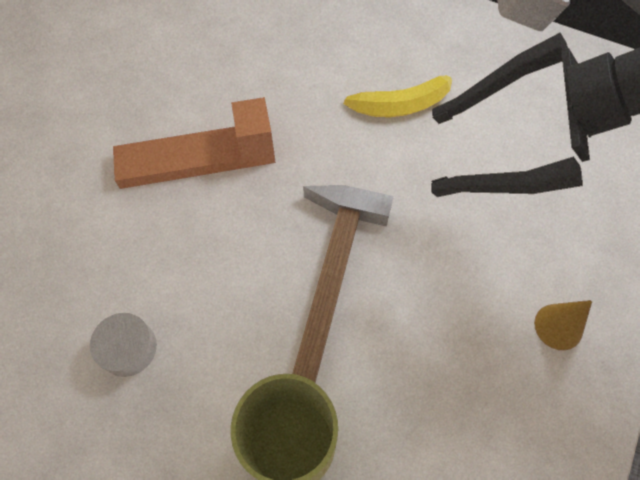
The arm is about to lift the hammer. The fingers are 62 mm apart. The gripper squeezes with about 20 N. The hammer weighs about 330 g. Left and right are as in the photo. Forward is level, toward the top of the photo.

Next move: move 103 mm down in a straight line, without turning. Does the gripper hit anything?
No.
